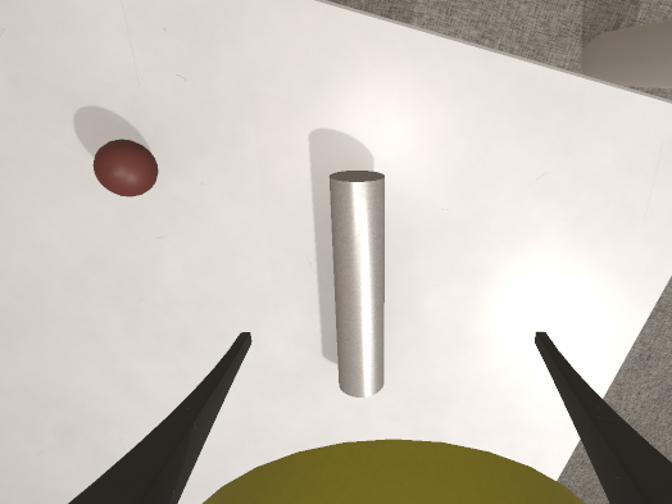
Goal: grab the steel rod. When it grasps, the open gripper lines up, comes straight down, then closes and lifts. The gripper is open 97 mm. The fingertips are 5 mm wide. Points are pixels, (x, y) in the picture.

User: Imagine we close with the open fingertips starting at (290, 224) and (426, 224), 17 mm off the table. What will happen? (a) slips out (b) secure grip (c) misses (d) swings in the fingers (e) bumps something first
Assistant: d
